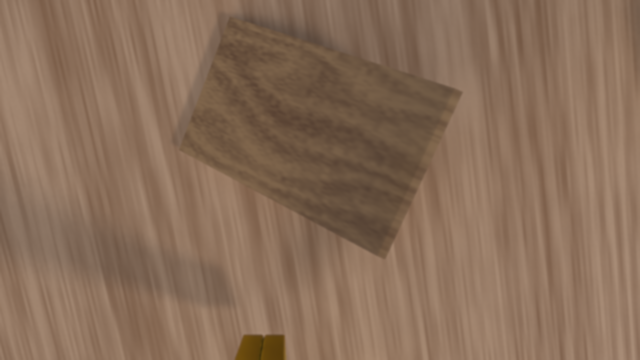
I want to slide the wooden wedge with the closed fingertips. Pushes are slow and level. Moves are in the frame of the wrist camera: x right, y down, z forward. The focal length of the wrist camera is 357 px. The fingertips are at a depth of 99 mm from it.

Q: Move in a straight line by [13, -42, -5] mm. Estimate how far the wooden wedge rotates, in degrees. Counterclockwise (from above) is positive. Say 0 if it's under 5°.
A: 0
